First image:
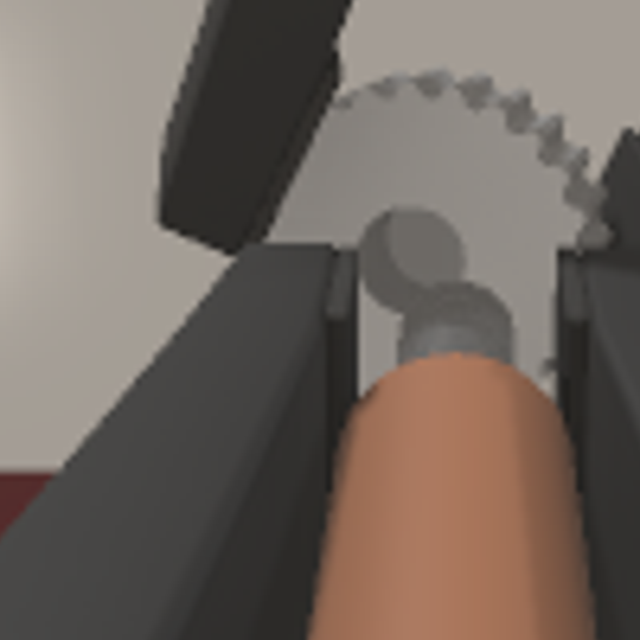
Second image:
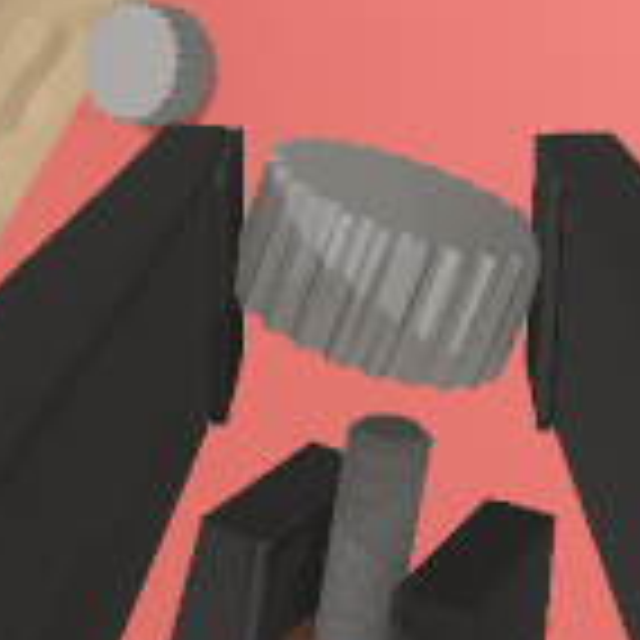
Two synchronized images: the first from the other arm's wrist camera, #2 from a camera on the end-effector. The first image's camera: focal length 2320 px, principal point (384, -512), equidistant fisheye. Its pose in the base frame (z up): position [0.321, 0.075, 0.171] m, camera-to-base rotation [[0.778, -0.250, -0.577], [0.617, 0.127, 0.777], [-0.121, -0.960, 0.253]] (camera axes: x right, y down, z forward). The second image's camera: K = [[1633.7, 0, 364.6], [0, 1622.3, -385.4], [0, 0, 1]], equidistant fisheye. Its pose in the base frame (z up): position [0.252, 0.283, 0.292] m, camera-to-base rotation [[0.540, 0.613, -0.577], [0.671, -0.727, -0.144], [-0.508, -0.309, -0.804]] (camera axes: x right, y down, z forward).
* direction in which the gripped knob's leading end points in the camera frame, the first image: [-0.21, -0.15, -0.96]
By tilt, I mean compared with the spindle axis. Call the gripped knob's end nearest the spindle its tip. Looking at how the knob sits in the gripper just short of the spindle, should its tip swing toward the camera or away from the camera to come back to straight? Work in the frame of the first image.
Its tip should swing 5.3° away from the camera.
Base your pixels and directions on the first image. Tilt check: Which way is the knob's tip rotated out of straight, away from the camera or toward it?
The tip is rotated 5.3° toward the camera.
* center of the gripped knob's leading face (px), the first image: (410, 261)
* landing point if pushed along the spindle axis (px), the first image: (407, 303)
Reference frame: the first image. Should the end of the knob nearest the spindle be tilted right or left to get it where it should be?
right
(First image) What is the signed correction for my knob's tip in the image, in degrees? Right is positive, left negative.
10.6°
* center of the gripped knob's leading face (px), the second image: (364, 320)
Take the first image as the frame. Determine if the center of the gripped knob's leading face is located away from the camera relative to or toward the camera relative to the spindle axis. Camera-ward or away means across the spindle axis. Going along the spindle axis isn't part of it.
toward
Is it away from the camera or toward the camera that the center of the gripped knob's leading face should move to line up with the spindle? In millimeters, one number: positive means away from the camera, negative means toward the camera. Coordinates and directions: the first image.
2.0
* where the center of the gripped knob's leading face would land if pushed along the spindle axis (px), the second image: (348, 423)
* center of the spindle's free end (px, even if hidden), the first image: (456, 331)
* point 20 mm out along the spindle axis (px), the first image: (457, 256)
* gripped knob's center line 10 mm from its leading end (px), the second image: (401, 227)
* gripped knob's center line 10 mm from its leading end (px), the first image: (435, 239)
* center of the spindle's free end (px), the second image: (391, 427)
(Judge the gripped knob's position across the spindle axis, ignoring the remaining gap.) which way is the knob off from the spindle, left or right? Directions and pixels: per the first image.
left
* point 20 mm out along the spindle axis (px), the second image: (421, 238)
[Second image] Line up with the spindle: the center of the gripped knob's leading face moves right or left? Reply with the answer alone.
right
